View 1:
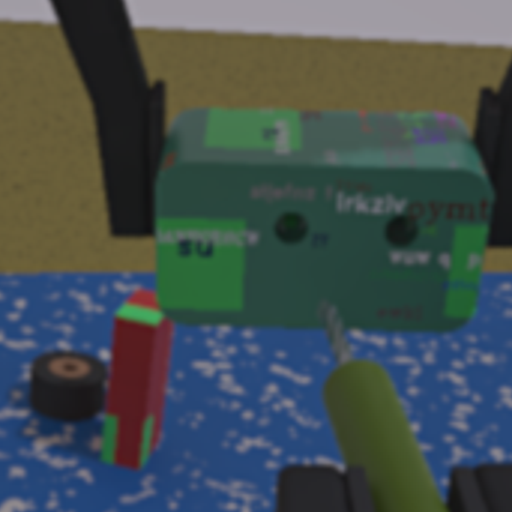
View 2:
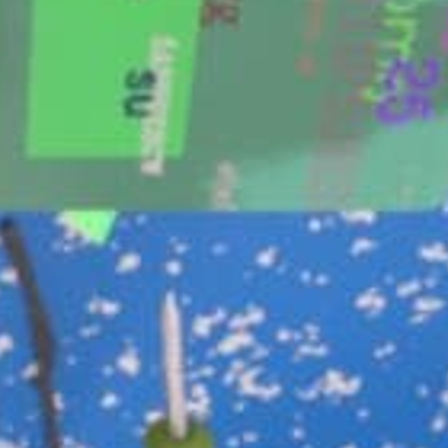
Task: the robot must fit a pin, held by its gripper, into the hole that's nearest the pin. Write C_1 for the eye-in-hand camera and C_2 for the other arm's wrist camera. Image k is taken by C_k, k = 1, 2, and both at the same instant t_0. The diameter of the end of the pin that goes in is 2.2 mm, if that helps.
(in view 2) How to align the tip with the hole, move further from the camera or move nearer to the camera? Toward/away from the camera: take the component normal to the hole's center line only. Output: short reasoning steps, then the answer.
View 2: tip at [169, 292], hole at [151, 146]
View 1: tip at [322, 299], hole at [291, 228]
Let g be the gap along the axis, d the offset away from view 2's camera, and s the offset to the right in view 2
s ≈ 3.6 mm
In view 2 it looks 15.4 mm out along the axis: 0.77 g - 0.63 d + 0.01 s = 15.4
In view 1 it looks 9.4 mm out along the axis: 0.36 g + 0.93 d - 0.12 s = 9.4
Solving: g = 21.7 mm, d = 2.2 mm
So: Nearer
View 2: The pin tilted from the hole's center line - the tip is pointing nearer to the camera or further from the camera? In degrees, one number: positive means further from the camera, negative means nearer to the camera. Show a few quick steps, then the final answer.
Tip at [169, 292]
20 mm back along its center line: [176, 412]
If it were straight, that would be at [154, 415]
The difference has a component of 5.8 px further from the camera
At about 6.8 px/mm, that's 5.8 / 6.8 = 0.9 mm
Its tail end leans asin(0.9 / 20) = 3° that way, so its tip points nearer to the camera
So: -3
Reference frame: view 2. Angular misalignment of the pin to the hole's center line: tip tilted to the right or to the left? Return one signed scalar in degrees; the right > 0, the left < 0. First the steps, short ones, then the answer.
Tip at [169, 292]
20 mm back along its center line: [176, 412]
If it were straight, that would be at [154, 415]
The difference has a component of 22.2 px to the right
At about 8.76 px/mm, that's 22.2 / 8.76 = 2.5 mm
Its tail end leans asin(2.5 / 20) = 7° that way, so its tip points to the left
So: -7
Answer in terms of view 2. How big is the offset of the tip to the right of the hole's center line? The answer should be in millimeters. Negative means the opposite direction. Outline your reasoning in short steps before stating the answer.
Tip at [169, 292], hole at [151, 146]
Gap along the axis ≈ 21.8 mm
Pushed straight in, it lands at [188, 137]
Its miss has a component of 36.3 px to the right
Scale that way ≈ 10.15 px/mm
Offset = 36.3 / 10.15 = 3.6 mm
So: 3.6
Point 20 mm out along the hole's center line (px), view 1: [292, 283]
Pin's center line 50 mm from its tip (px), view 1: [401, 507]
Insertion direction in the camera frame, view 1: [0.07, -0.56, 0.83]
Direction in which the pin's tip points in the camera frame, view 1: [-0.07, -0.57, 0.82]
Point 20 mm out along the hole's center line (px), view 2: [135, 290]
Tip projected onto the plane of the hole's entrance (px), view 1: [317, 238]
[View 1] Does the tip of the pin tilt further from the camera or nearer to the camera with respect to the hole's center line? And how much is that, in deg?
Nearer, 2 degrees
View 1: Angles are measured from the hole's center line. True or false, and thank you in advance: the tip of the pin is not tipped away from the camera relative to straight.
True
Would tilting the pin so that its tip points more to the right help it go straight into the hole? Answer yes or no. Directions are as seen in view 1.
yes
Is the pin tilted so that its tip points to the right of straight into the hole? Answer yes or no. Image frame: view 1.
no
